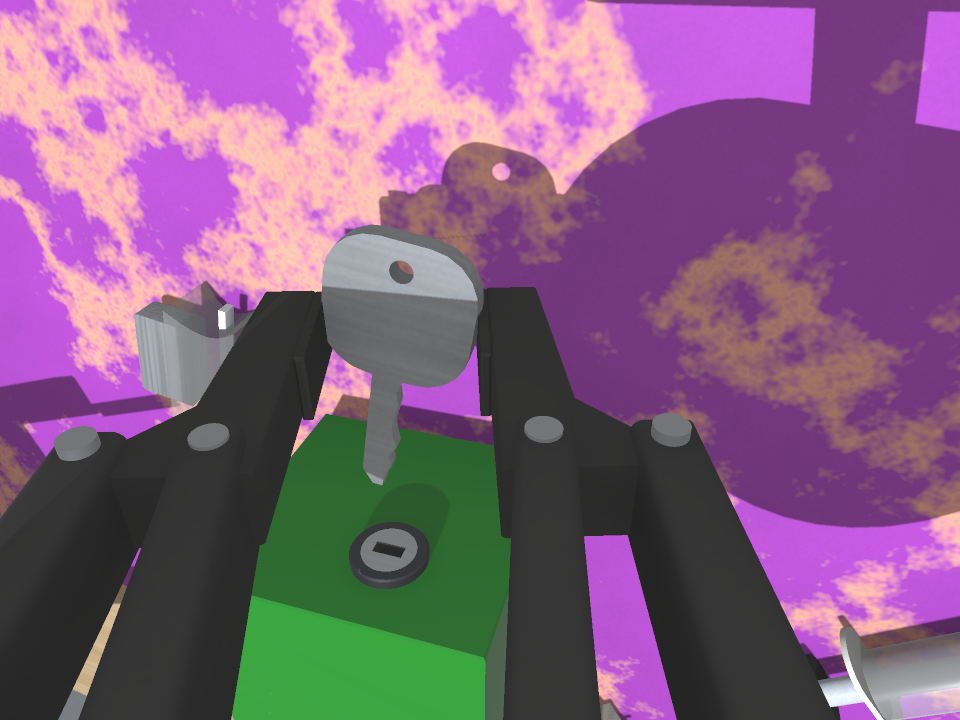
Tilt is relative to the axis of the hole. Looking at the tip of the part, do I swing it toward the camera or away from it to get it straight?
Toward
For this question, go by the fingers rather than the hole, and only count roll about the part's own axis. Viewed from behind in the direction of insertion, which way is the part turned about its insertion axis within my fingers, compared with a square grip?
Clockwise
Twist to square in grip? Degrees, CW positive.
-16°
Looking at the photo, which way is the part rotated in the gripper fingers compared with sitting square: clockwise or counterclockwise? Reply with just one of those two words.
clockwise
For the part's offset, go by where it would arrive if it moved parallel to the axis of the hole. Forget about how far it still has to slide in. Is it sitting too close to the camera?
Yes
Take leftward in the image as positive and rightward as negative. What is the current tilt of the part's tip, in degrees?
9°
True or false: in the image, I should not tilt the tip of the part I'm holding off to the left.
True
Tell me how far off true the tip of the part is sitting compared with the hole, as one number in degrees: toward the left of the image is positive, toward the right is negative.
9°
